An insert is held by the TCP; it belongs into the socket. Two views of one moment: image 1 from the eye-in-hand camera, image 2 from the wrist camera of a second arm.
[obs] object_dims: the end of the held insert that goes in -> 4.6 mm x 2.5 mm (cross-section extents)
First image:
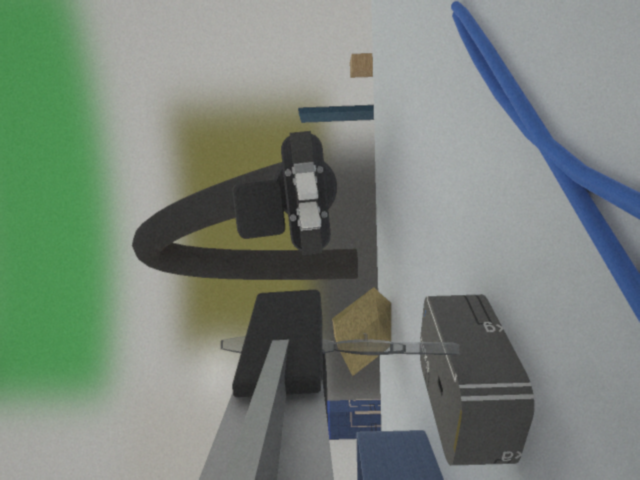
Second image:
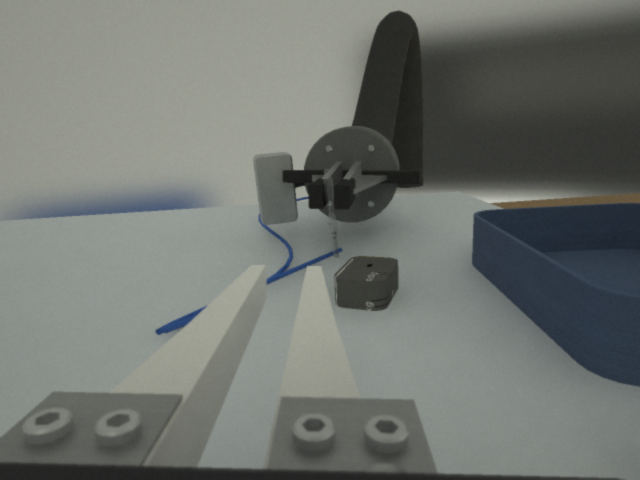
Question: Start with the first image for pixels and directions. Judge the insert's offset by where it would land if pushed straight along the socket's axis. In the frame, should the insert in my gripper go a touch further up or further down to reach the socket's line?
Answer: down

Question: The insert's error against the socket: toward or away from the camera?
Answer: Toward

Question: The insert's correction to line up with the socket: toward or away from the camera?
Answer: Away

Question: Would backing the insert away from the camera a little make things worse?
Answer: No

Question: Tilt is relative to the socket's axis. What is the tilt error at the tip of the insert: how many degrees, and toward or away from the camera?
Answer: 3° away from the camera

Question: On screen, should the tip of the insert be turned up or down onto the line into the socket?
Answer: up
